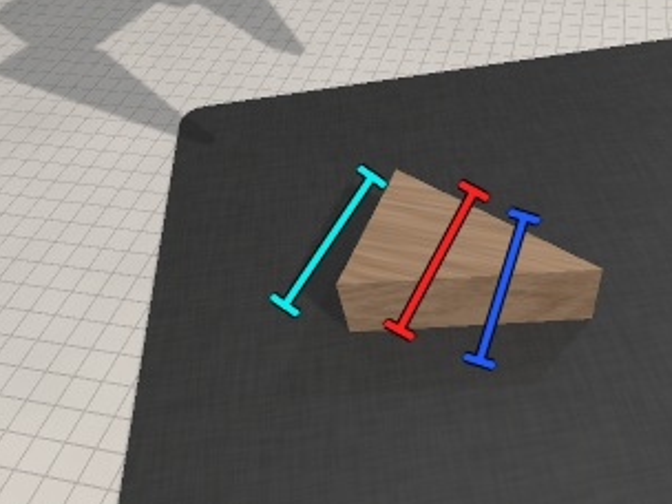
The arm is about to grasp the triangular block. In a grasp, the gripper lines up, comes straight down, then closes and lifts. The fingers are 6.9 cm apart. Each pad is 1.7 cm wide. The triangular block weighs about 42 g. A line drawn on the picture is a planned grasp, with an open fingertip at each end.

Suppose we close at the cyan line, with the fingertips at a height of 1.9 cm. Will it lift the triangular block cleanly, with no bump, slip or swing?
No.
